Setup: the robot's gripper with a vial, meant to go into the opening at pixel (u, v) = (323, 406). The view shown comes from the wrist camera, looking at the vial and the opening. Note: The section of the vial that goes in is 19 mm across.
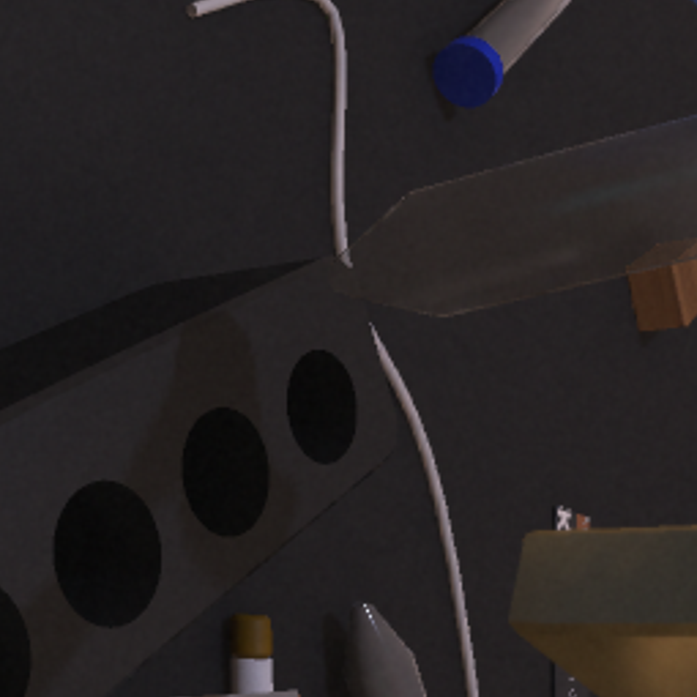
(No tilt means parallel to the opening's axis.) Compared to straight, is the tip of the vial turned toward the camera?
Yes
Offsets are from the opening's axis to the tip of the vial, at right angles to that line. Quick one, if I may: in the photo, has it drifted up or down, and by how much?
Up, 21.1 mm
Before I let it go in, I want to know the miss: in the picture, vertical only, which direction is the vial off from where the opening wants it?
Up
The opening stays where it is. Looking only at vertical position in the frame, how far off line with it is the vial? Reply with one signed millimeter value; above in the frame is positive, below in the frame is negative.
+21.1 mm
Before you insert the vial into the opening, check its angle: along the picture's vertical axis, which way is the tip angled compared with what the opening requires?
Down
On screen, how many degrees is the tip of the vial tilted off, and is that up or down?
6°, down
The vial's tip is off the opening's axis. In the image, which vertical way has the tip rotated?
Down
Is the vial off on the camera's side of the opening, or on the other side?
the camera's side
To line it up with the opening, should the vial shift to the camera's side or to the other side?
the other side
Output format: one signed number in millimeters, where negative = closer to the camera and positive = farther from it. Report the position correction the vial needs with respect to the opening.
25.0
